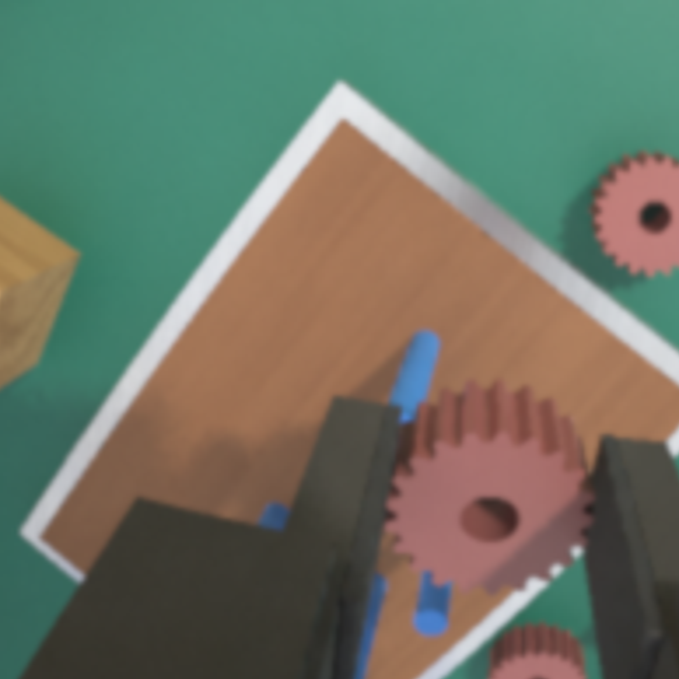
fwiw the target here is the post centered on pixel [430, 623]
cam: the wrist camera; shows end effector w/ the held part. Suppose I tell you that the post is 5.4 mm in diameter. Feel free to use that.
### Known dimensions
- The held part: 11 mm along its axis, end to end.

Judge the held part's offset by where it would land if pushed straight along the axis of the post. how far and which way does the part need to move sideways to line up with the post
5 mm left
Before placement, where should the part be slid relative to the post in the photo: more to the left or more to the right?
It should be slid more to the left.
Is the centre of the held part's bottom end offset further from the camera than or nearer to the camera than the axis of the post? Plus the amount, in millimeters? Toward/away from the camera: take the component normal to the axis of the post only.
44 mm nearer
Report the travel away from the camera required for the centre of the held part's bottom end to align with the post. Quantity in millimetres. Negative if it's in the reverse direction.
+44
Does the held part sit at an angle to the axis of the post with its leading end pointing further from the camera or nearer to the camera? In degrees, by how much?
6 degrees nearer
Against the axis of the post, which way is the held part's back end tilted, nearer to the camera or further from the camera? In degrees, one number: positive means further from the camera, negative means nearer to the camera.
+6
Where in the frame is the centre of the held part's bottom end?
(488, 461)
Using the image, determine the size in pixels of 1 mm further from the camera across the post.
4.6
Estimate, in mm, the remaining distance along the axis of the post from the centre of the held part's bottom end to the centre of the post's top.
25 mm
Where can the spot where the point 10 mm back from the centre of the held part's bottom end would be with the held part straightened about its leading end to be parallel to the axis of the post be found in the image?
(485, 504)
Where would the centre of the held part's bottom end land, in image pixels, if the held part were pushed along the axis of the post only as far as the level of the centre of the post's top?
(494, 382)
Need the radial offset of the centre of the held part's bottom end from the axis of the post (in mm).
45
